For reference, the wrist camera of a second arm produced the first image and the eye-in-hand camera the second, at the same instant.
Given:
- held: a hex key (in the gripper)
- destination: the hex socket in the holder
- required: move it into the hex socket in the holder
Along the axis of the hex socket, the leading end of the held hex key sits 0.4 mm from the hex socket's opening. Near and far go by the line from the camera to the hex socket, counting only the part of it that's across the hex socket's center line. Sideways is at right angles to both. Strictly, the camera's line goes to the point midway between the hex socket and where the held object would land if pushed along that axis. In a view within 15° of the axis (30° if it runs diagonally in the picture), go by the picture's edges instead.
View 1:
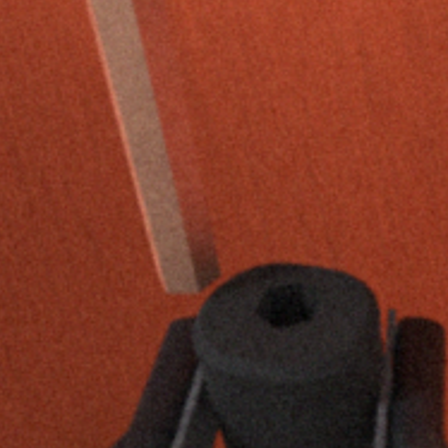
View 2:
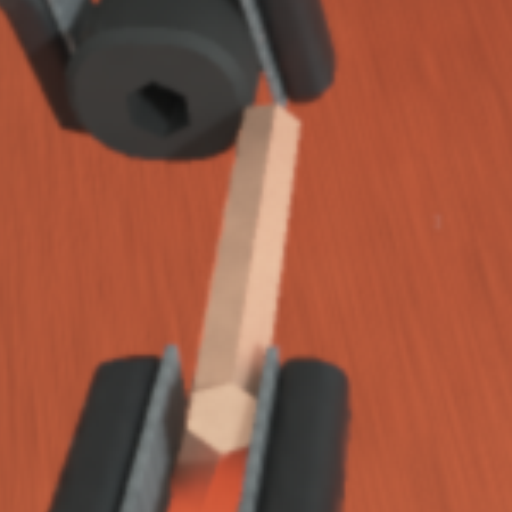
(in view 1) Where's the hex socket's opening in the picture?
(289, 304)
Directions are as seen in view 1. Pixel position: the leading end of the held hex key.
(191, 279)
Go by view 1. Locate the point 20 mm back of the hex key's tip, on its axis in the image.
(154, 122)
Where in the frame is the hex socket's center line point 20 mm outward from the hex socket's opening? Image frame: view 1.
(261, 154)
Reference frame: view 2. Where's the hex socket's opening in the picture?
(158, 110)
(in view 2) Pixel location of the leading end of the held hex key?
(269, 124)
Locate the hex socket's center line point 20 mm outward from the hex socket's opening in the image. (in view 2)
(118, 225)
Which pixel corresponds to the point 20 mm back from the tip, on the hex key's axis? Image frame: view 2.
(249, 252)
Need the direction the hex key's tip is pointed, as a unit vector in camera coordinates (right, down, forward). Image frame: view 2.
[-0.01, -0.71, 0.71]
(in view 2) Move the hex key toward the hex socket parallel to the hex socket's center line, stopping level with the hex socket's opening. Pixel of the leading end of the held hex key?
(270, 123)
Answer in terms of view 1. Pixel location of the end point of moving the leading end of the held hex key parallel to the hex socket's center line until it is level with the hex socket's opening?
(191, 281)
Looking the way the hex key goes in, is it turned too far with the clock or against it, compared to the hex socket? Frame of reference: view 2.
With it
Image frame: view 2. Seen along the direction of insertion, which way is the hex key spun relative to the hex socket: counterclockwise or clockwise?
It's spun clockwise.
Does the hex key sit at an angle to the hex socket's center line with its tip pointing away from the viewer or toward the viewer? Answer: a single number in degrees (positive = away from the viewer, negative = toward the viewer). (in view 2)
-4
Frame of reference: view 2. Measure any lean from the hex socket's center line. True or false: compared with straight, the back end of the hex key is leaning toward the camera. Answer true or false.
false
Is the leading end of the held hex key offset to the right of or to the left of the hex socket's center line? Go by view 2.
right
